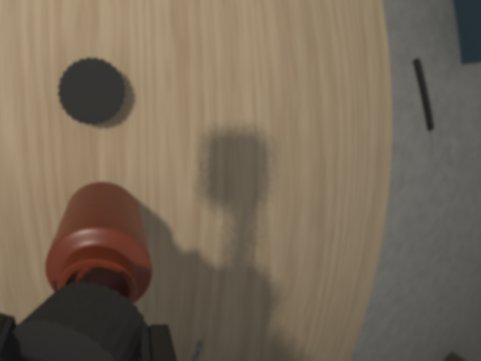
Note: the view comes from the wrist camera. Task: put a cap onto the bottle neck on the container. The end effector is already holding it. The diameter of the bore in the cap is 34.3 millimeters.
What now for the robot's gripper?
Tilt the cap's back end 20° to the right, pivoting on its leading end. Move the cap 0.9 mm toward the viewer. Then slide it straight on.
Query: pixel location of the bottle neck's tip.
(97,292)
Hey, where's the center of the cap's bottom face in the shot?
(96,324)
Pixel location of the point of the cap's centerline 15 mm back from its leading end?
(78,348)
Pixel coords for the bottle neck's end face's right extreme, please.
(135,294)
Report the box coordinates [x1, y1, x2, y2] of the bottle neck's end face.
[58, 261, 135, 319]
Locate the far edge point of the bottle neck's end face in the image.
(95,319)
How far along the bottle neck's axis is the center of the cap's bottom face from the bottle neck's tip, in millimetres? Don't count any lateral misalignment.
20.7 mm
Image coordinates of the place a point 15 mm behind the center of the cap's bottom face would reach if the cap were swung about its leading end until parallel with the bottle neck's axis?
(94,351)
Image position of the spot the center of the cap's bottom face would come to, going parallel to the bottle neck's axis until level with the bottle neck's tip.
(98,294)
